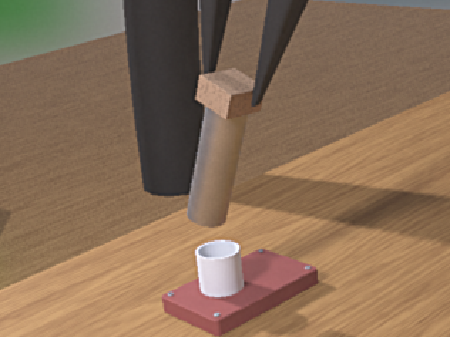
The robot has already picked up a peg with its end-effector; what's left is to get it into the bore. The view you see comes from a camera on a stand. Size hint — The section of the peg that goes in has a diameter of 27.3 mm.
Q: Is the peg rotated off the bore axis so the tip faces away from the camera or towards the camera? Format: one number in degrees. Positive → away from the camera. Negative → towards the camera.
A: +12
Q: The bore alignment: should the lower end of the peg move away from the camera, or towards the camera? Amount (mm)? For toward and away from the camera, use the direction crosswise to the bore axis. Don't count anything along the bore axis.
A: Unclear from this view: somewhere between 6.0 mm towards and 5.0 mm away. I'd look again from closer, or from another side.
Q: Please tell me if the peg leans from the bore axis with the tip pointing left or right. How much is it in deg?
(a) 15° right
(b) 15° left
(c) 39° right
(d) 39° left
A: b
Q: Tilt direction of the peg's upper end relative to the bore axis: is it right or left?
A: Right
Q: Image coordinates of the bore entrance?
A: (217, 249)
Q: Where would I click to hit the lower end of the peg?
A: (206, 215)
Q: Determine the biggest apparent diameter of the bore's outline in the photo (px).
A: 40 px
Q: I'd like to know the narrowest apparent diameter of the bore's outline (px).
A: 16 px
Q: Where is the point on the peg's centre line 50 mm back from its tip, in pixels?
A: (219, 151)
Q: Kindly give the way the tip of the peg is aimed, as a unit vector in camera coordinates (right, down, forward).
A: [-0.18, 0.84, 0.52]
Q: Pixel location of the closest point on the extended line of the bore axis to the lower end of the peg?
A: (213, 214)
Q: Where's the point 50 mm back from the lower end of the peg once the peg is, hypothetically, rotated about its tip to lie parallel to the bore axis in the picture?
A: (197, 145)
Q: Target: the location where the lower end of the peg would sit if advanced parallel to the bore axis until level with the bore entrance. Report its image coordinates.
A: (211, 251)
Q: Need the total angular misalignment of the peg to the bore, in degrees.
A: 19°
